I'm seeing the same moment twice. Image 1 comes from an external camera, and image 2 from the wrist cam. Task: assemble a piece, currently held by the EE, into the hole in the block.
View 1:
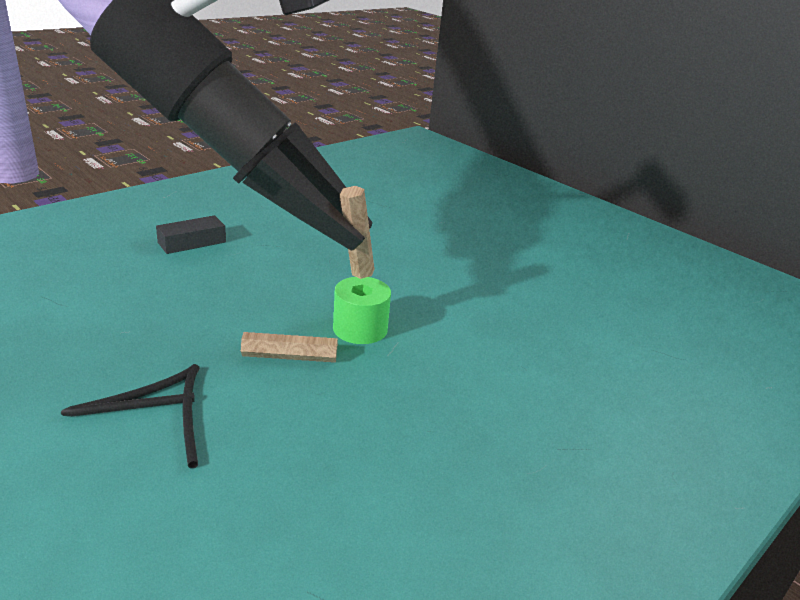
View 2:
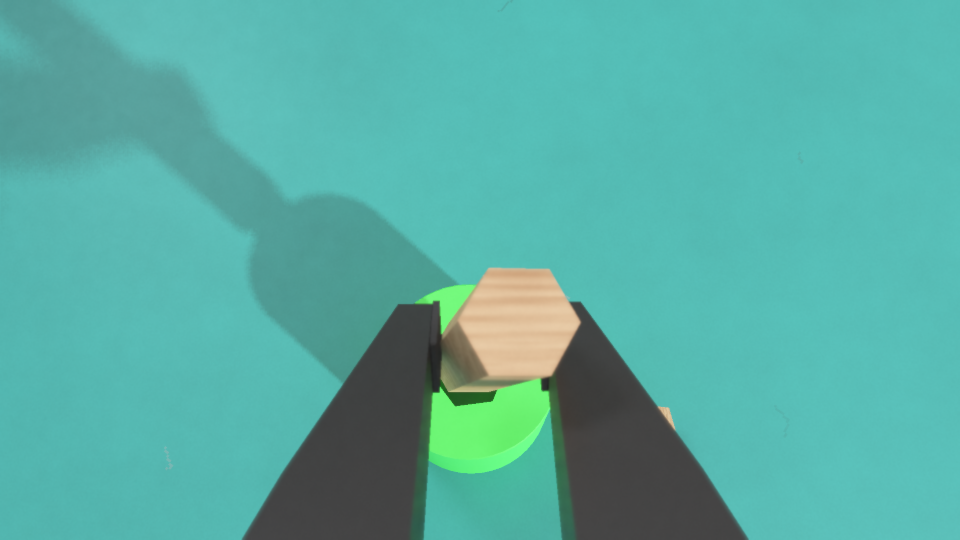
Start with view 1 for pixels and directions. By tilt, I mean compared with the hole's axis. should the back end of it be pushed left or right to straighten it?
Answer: right
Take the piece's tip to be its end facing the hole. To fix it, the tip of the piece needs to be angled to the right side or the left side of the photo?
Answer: It needs to be angled to the left side.
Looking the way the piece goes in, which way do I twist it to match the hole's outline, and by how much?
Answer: Counterclockwise, 7°
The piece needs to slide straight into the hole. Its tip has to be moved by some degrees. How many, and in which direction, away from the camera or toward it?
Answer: 5 degrees, toward the camera.
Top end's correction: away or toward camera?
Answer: away
